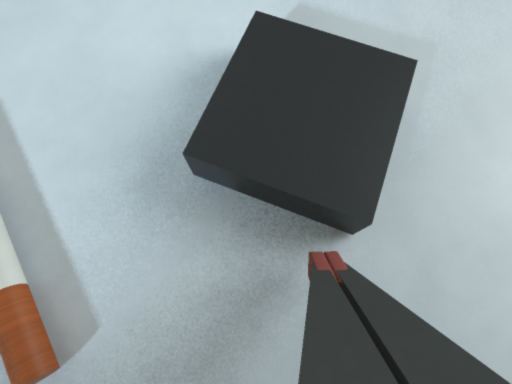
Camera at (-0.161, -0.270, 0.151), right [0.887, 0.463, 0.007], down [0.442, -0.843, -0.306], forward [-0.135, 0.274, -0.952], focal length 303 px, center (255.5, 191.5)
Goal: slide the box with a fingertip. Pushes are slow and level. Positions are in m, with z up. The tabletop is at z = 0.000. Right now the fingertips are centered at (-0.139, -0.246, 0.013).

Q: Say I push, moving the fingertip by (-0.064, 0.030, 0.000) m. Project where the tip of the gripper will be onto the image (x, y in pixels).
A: (229, 148)

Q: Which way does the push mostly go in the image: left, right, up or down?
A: up

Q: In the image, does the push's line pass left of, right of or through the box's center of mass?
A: Left of it

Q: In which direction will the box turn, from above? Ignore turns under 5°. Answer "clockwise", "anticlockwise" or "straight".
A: clockwise
